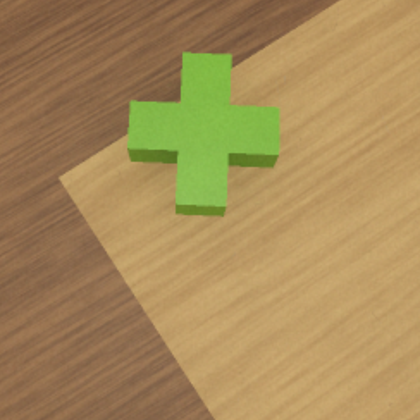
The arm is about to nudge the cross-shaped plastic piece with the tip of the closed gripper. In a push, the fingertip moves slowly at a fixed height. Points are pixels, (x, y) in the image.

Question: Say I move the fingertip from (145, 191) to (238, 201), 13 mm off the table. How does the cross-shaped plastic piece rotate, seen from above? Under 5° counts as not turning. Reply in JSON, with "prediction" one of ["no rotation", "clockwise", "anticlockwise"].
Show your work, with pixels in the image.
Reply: In the image, it goes mostly right.
The center of mass is at (203, 135).
The push's line passes below the center of mass.
Pushing right, below the center of mass, turns it counterclockwise.
Answer: {"prediction": "anticlockwise"}
